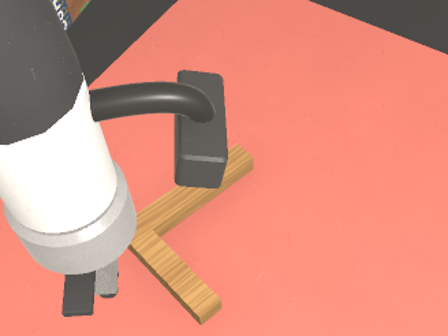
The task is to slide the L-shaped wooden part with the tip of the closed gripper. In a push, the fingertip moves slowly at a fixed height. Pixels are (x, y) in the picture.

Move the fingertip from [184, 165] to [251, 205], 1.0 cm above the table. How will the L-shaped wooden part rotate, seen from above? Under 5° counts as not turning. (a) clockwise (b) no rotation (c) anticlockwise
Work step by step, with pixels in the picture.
In the picture, it goes mostly right.
The center of mass is at [183, 226].
The push's line passes above the center of mass.
Pushing right, above the center of mass, turns it clockwise.
Answer: a
